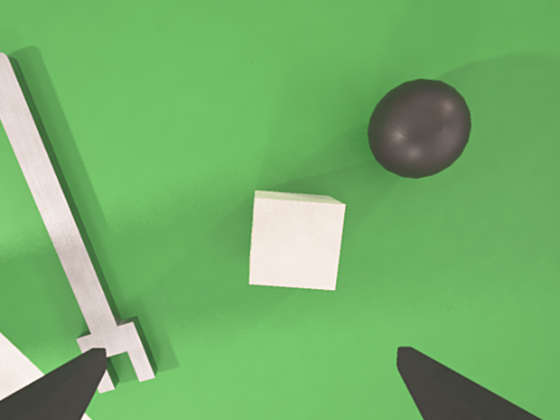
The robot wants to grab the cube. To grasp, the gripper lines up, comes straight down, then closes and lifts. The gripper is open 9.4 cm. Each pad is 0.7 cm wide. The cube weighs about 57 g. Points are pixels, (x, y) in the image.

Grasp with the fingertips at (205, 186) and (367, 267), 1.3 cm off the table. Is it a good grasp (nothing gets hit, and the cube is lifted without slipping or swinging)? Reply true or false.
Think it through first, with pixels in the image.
Way in: clear.
The fingers overlap it by 2.7 cm from their tips.
Width at the pads: 4.8 cm
Once gripped, the pads press on it about 15° from head-on.
Weight: about 57 g
Center of mass: (292, 236), 0.3 cm horizontally from the middle of where it's gripped
The pads can hold that.
Answer: true
